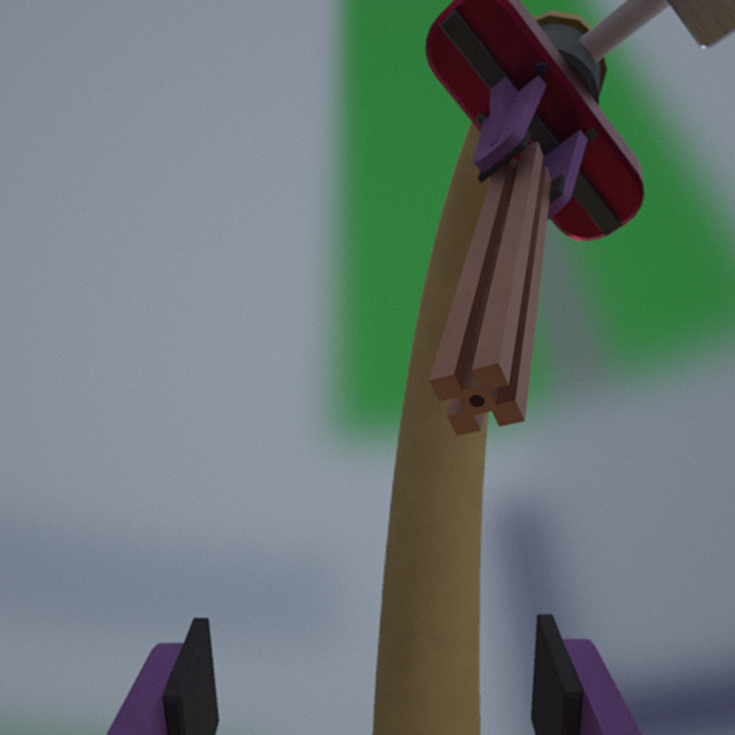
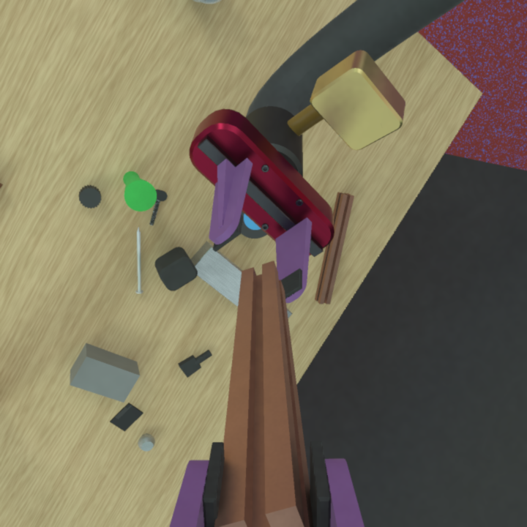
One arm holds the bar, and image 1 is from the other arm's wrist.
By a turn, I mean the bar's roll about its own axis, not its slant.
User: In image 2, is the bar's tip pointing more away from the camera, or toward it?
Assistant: Away

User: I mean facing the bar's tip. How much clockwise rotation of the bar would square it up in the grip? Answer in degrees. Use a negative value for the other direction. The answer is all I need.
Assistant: -17
